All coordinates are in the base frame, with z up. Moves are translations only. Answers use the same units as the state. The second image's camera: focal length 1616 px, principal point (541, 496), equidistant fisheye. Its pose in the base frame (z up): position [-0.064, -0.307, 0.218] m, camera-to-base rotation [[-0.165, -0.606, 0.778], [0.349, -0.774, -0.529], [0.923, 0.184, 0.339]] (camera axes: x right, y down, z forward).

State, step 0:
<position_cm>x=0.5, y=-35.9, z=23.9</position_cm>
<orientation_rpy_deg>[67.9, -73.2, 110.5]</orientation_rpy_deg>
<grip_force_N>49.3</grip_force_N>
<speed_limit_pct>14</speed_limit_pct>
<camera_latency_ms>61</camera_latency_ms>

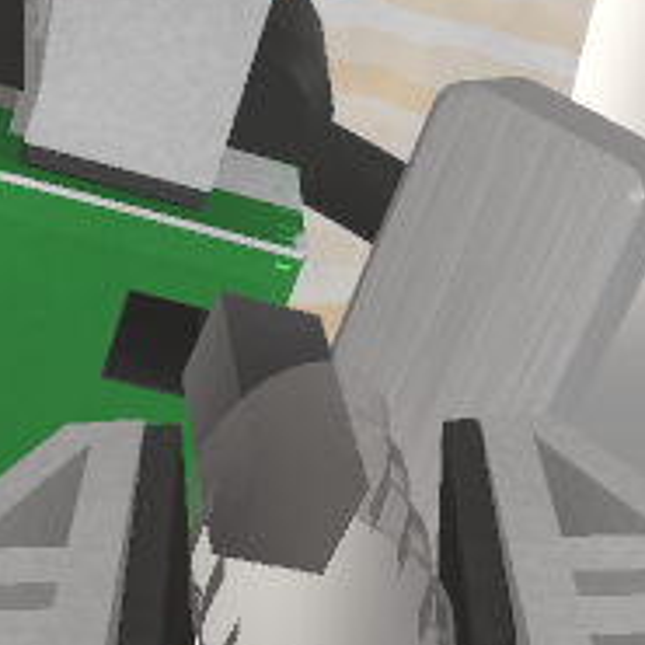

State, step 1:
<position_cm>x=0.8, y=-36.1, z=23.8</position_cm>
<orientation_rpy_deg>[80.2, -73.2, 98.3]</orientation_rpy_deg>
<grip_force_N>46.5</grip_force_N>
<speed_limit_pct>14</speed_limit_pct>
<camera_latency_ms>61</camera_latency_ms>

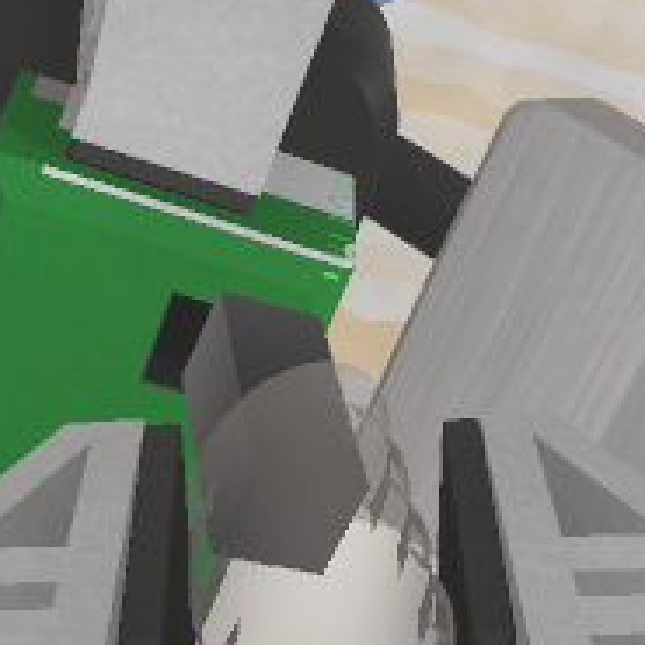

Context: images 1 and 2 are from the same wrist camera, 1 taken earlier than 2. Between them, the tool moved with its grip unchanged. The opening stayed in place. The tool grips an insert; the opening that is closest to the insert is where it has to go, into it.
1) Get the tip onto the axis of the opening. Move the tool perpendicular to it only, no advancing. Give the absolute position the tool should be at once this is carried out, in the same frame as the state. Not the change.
x=0.8, y=-37.0, z=23.7

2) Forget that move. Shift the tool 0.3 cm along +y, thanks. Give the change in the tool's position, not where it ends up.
x=0.0, y=0.3, z=0.0
